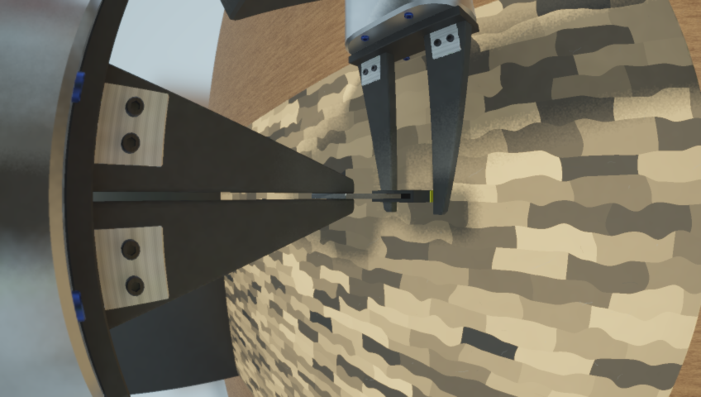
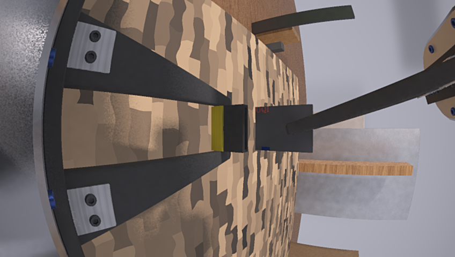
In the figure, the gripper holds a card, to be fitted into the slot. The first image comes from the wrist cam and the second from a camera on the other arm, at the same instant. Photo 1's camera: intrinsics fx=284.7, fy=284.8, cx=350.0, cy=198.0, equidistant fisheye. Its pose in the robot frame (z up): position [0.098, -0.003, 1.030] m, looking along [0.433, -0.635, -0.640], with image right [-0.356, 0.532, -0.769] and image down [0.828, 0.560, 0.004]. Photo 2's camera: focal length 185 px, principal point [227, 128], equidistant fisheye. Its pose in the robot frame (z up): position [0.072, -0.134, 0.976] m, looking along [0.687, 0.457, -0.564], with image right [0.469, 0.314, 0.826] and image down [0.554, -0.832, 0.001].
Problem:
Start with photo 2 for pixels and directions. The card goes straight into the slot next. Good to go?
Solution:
Yes. It's lined up and straight, so slide it straight in.
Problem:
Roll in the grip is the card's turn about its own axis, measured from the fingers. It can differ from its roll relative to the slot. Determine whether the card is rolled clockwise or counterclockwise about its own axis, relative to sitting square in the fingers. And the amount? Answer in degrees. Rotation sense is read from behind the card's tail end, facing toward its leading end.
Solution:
0.0 degrees
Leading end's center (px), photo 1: [381, 196]
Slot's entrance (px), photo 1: [390, 196]
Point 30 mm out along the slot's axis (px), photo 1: [343, 196]
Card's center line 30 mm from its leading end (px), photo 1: [331, 196]
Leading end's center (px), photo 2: [255, 128]
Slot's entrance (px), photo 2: [245, 128]
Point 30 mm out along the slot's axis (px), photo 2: [297, 128]
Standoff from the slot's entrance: 6.4 mm
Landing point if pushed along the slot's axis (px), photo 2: [245, 128]
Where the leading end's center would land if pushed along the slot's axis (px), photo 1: [390, 196]
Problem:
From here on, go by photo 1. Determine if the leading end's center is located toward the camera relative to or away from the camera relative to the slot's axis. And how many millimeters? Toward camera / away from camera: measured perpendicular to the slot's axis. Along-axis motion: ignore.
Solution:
0.0 mm
